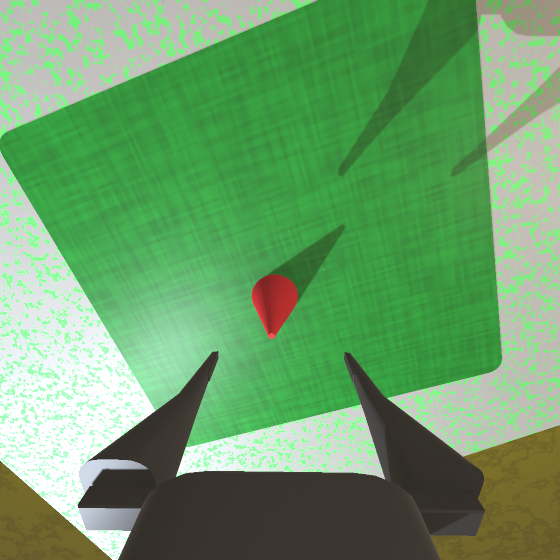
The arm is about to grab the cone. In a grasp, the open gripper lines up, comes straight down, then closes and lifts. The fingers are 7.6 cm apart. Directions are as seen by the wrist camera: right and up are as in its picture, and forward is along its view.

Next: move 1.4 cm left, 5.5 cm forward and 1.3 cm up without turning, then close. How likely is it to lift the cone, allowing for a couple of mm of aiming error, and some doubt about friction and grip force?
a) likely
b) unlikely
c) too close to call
c

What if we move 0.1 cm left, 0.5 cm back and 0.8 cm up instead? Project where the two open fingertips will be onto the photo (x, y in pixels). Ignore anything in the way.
[213, 343] and [344, 344]

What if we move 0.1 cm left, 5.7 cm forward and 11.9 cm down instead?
[233, 478] and [325, 479]
